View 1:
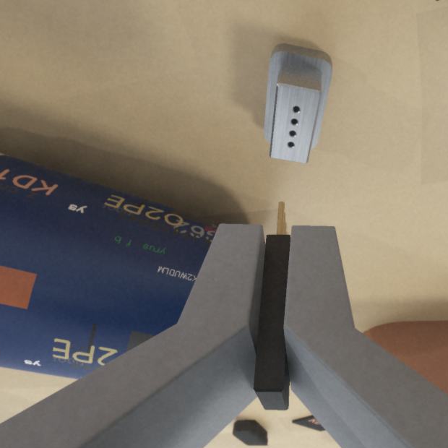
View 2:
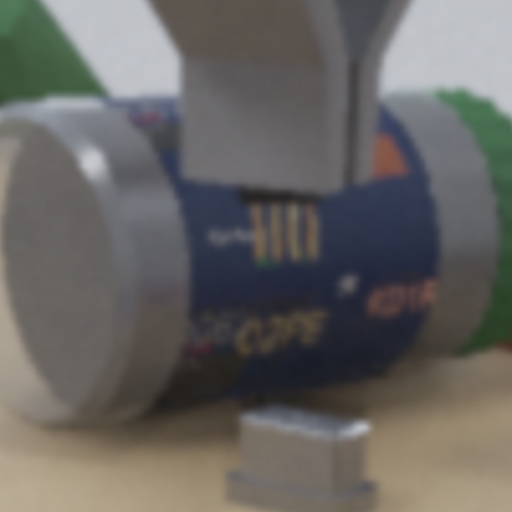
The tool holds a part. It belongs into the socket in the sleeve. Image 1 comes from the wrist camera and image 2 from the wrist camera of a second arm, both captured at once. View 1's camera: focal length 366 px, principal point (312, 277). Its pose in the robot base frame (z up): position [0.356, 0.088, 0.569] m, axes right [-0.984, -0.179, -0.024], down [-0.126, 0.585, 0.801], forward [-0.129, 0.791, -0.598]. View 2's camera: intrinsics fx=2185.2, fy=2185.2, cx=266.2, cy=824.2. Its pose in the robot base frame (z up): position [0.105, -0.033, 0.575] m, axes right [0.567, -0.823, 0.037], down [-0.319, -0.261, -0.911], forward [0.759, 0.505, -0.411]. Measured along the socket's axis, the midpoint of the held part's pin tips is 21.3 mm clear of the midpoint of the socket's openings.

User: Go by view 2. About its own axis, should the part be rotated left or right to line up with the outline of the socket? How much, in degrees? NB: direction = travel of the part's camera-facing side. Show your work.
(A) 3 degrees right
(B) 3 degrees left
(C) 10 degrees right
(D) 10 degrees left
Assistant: Across its tip, its midline runs from (257, 258) to (315, 259)
Matched to the socket, that would run from (260, 258) to (312, 259)
So it's rolled about 10° right
=> D
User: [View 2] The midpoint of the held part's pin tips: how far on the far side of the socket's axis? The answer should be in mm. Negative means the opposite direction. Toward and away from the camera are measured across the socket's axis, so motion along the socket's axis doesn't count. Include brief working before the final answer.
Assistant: View 2: tip at (286, 258), socket at (304, 420)
View 1: tip at (283, 218), socket at (293, 128)
Let g be the gap along the axis, d the offset away from view 2's camera, and s the offset to the right in view 2
s ≈ -3.3 mm
In view 2 it looks 21.2 mm out along the axis: 0.97 g + 0.24 d = 21.2
In view 1 it looks -0.2 mm across the axis (right is positive): -0.86 d - 0.51 s = -0.2
Solving: g = 21.3 mm, d = 2.2 mm
=> 2.2
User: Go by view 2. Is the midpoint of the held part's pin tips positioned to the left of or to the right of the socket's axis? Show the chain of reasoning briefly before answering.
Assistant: Tip at (286, 258), socket at (304, 420)
Gap along the axis ≈ 21.3 mm
Pushed straight in, it lands at (280, 415)
Its miss has a component of 24.2 px left
Scale that way ≈ 7.25 px/mm
Offset = 24.2 / 7.25 = 3.3 mm
=> left
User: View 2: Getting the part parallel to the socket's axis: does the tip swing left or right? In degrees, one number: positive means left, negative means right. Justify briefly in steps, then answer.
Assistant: Tip at (286, 258)
10 mm back along its center line: (281, 182)
If it were straight, that would be at (289, 182)
The difference has a component of 7.8 px left
At about 7.54 px/mm, that's 7.8 / 7.54 = 1.0 mm
Its tail end leans asin(1.0 / 10) = 6° that way, so its tip points right
=> 6
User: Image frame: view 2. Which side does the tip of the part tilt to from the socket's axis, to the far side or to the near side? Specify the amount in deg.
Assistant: 1 degree to the near side
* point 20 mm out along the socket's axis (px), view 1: (286, 196)
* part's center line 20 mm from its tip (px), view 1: (276, 327)
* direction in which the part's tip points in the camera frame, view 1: [0.00, -0.86, 0.51]
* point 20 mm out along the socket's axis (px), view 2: (310, 272)
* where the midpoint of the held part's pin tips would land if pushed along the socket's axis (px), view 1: (290, 145)
